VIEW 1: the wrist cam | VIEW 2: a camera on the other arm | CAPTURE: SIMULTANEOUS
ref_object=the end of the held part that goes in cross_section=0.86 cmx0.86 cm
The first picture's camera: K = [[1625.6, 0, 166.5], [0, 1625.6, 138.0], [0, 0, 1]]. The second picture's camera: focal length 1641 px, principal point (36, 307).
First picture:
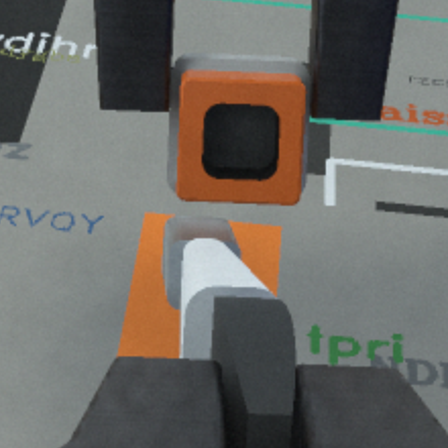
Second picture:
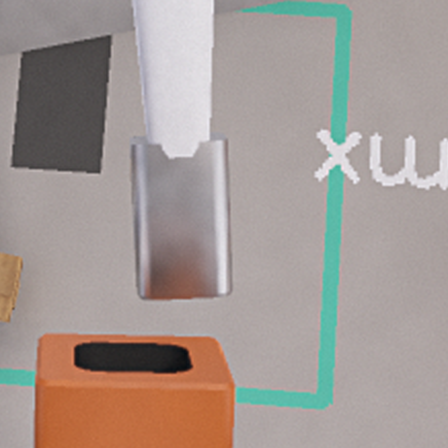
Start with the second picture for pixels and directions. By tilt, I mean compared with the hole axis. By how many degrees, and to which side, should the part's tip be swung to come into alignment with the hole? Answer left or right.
4 degrees, left

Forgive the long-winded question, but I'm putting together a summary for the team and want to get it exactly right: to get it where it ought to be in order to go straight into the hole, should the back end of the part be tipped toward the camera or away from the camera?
Toward

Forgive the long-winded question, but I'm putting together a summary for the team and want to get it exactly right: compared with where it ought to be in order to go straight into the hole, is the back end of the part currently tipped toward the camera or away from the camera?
Away

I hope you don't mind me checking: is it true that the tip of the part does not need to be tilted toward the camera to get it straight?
Yes

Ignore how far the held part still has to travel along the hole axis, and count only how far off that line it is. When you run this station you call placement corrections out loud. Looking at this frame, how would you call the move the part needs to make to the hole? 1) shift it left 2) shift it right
1

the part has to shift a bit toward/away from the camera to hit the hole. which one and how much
toward, 13.9 mm

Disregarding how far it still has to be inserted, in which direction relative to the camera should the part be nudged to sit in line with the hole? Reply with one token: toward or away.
toward

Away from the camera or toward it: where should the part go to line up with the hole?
Toward it
